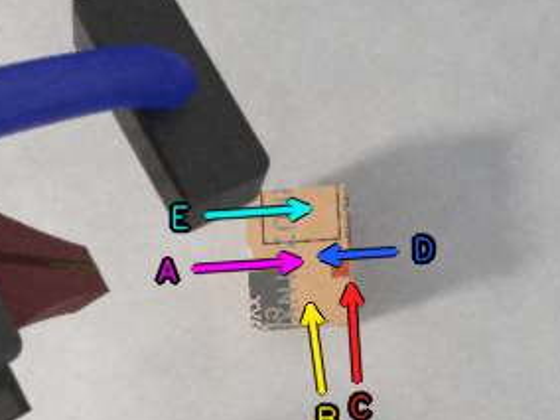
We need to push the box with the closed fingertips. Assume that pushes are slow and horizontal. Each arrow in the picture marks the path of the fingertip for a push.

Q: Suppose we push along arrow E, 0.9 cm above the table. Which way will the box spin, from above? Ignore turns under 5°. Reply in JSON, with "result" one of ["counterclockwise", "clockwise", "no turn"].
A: {"result": "clockwise"}

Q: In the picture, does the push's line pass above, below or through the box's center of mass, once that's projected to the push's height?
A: Above it

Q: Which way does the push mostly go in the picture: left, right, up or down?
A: right

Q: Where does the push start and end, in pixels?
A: From (207, 215) to (307, 208)
